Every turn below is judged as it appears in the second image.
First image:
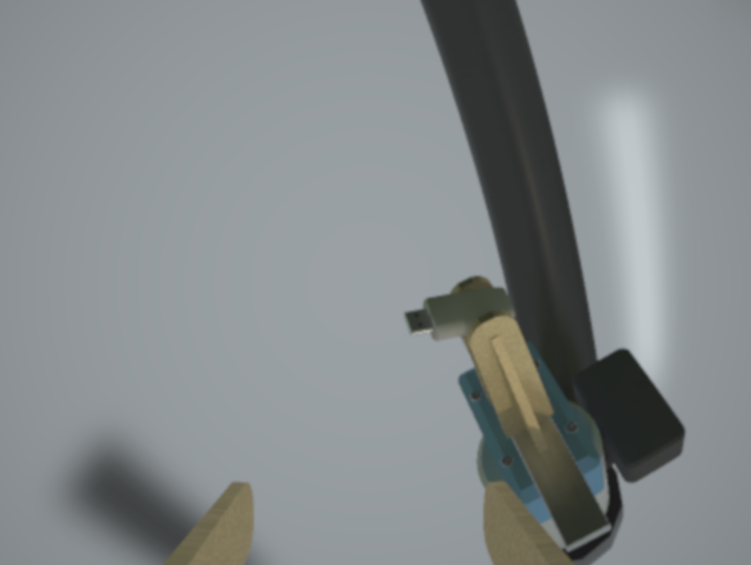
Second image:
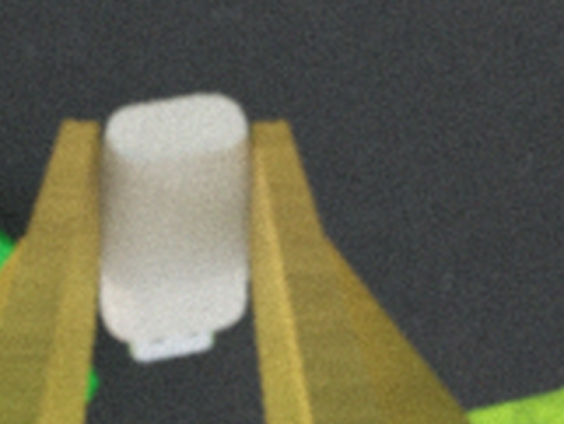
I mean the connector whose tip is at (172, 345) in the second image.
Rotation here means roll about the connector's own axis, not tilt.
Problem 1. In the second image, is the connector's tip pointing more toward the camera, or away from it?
Away

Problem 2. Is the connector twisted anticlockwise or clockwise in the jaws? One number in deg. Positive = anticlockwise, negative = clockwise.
14
